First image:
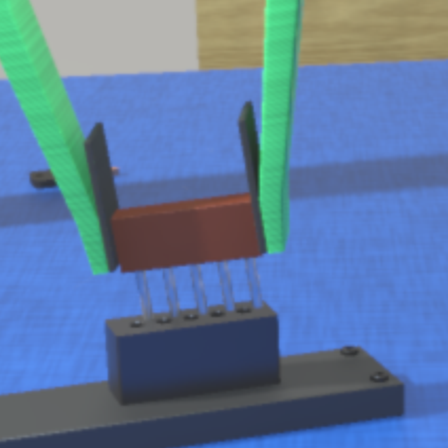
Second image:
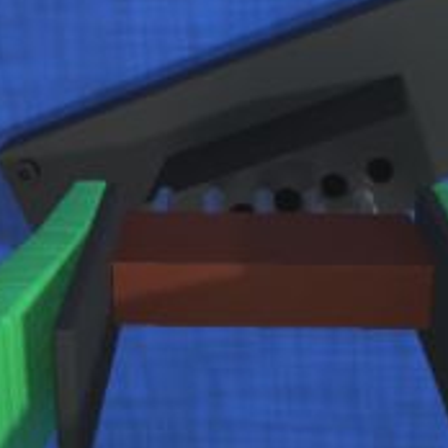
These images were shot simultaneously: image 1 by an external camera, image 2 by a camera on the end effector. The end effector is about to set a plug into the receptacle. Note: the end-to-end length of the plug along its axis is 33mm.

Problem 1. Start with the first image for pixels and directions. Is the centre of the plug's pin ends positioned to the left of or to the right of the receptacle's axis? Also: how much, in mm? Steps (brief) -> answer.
Leading end at (202, 312), receptacle at (190, 317)
Gap along the axis ≈ 2.2 mm
Pushed straight in, it lands at (203, 319)
Its miss has a component of 12.5 px to the right
Scale that way ≈ 3.47 px/mm
Offset = 12.5 / 3.47 = 3.6 mm
So: 3.6 mm right

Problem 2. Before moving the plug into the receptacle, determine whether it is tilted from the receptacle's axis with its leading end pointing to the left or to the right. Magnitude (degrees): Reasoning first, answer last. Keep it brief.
Leading end at (202, 312)
30 mm back along its center line: (185, 214)
If it were straight, that would be at (198, 211)
The difference has a component of 13.1 px to the left
At about 3.54 px/mm, that's 13.1 / 3.54 = 3.7 mm
Its rear end leans asin(3.7 / 30) = 7° that way, so its leading end points to the right
So: 7 degrees right

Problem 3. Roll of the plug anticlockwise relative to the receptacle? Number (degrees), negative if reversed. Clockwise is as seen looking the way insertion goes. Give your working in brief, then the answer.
Across its leading end, its midline runs from (143, 318) to (263, 305)
Matched to the receptacle, that would run from (145, 327) to (260, 297)
So it's rolled about 24° clockwise
So: -24

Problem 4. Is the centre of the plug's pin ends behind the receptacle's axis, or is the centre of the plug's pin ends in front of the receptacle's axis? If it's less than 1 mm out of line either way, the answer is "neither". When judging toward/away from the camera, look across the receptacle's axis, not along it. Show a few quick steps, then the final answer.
The first image: leading end at (202, 312), receptacle at (190, 317)
The second image: leading end at (263, 197), receptacle at (287, 202)
Let g be the gap along the axis, d the offset away from the first image's camera, and s the offset to the right in the first image
s ≈ 3.6 mm
In the first image it looks 1.3 mm out along the axis: 0.95 g + 0.32 d = 1.3
In the second image it looks -0.3 mm out along the axis: 0.44 g + 0.87 d + 0.22 s = -0.3
Solving: g = 2.2 mm, d = -2.3 mm
So: In front
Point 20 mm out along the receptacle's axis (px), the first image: (187, 251)
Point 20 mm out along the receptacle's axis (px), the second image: (279, 263)
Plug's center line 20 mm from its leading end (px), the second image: (267, 252)
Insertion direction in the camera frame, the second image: [0.14, -0.31, 0.94]
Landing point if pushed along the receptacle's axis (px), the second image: (264, 191)
